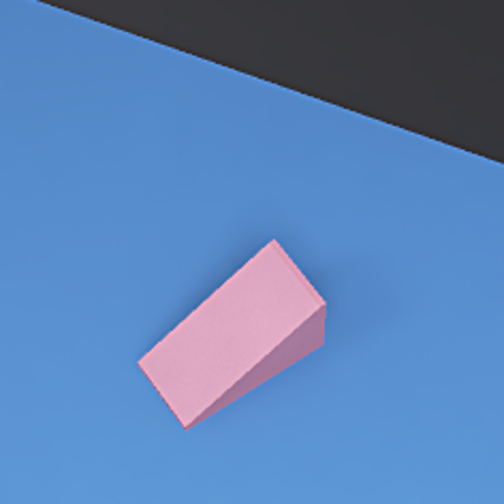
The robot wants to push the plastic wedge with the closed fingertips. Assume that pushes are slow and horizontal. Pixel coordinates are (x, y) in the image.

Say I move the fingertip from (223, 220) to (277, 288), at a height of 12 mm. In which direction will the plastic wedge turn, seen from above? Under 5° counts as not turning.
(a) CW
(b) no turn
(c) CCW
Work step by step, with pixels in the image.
In the image, it goes mostly down.
The center of mass is at (249, 330). Projected to the push's height, it's at (248, 326).
The push's line passes right of the center of mass.
Pushing down, right of the center of mass, turns it clockwise.
Answer: a
